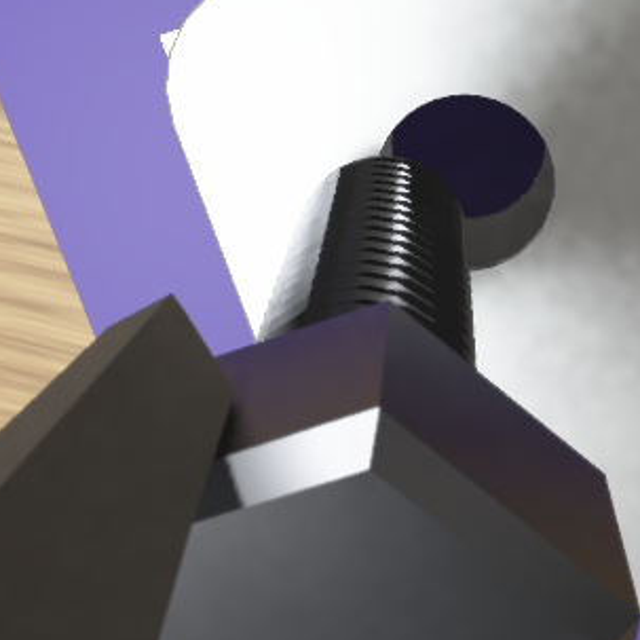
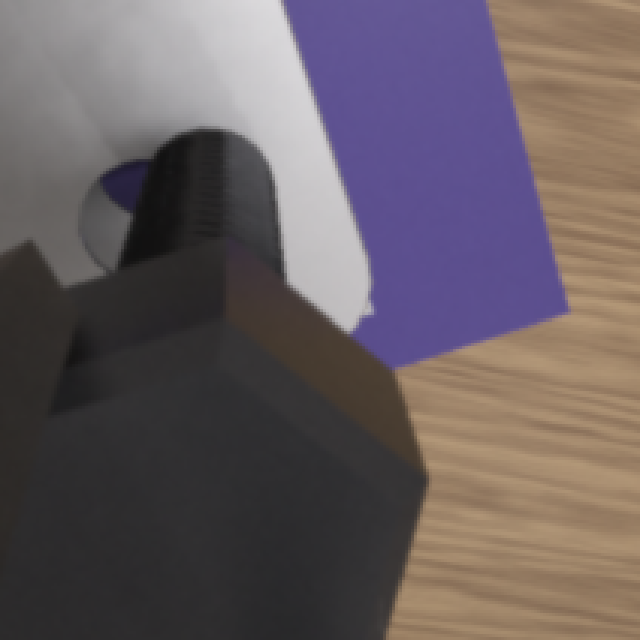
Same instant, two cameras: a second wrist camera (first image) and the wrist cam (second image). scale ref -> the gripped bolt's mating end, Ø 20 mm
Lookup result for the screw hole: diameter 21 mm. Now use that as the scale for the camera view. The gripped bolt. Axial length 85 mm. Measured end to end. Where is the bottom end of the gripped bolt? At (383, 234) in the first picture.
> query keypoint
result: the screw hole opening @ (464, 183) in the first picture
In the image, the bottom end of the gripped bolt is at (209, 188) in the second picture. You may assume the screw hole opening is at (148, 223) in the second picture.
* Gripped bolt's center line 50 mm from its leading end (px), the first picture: (356, 431)
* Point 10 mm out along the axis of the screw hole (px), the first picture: (462, 202)
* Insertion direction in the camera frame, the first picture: [0.04, -0.17, 0.98]
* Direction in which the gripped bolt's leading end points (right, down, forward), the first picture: [0.00, -0.24, 0.97]
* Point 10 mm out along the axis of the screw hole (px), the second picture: (144, 252)
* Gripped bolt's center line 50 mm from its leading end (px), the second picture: (196, 339)
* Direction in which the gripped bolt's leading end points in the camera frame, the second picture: [0.00, -0.24, 0.97]
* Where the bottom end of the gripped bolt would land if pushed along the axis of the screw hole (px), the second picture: (209, 186)
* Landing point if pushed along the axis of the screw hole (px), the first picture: (383, 232)
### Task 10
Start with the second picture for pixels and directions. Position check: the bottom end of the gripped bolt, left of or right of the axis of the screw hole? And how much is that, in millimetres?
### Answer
Right, 9.0 mm
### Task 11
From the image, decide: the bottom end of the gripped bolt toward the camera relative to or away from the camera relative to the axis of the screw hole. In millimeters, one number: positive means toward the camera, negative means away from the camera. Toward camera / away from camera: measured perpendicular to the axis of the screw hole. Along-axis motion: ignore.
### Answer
+6.5
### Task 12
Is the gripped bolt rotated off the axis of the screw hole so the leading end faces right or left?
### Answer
Right
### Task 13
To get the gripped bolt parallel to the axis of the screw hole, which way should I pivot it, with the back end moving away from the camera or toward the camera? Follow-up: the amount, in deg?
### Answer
Away, 4°
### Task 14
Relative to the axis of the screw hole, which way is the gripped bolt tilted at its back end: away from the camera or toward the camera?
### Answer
Toward
